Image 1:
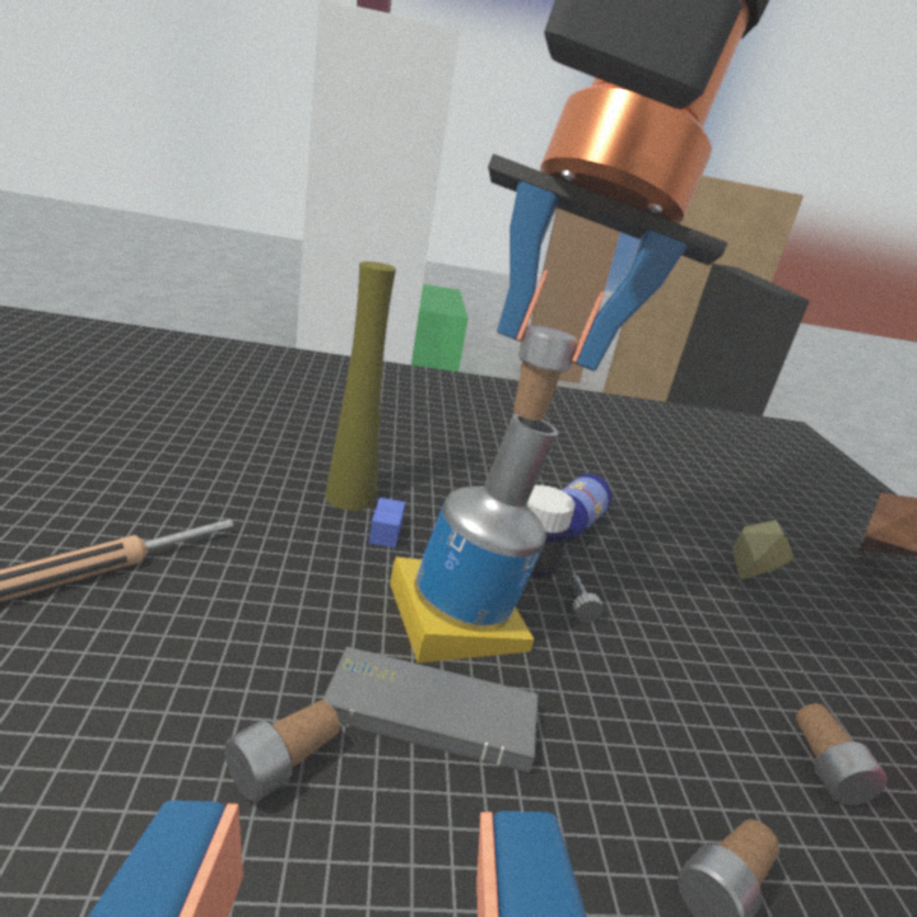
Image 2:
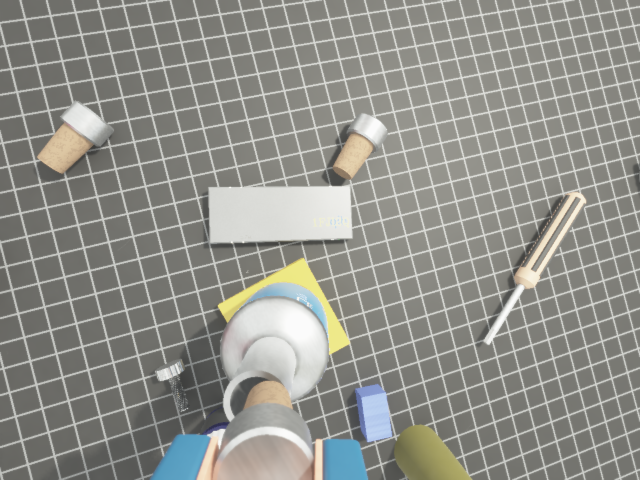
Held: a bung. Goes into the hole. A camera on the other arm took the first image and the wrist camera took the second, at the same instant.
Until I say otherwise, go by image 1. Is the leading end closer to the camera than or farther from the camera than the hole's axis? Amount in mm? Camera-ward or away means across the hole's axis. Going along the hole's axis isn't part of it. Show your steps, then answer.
Image 1: leading end at [528, 414], hole at [535, 424]
Image 2: leading end at [268, 402], hole at [256, 402]
Let g be the gap along the axis, d the offset away from image 1's camera, and s the offset to the right in image 1
s ≈ -4.3 mm
In image 1 it looks 2.7 mm out along the axis: 0.96 g + 0.29 d = 2.7
In image 2 it looks -1.2 mm out along the axis: 0.45 g + 0.85 d + 0.25 s = -1.2
Solving: g = 3.4 mm, d = -1.9 mm
Answer: closer, 1.9 mm
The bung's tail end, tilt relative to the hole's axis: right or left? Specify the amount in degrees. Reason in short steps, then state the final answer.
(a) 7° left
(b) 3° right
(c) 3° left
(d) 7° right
Leading end at [528, 414]
30 mm back along its center line: [548, 345]
If it were straight, that would be at [556, 348]
The difference has a component of 8.5 px left
At about 2.48 px/mm, that's 8.5 / 2.48 = 3.4 mm
Its tail end leans asin(3.4 / 30) = 7° that way, so its leading end points right
Answer: a
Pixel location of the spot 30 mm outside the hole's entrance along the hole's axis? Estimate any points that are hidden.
[563, 358]
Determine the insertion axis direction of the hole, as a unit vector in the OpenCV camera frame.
[-0.33, 0.87, 0.37]
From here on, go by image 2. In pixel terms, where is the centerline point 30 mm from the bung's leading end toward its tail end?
[265, 464]
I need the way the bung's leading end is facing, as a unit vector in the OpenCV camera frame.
[-0.12, -0.04, 0.99]
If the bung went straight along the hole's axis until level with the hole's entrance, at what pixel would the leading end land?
[270, 396]
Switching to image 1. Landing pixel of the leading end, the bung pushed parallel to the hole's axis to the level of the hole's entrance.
[525, 421]
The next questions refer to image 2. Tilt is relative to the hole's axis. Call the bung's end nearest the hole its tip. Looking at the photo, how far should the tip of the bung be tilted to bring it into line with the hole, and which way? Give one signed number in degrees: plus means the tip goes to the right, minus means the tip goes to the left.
6°
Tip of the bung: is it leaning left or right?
Left.
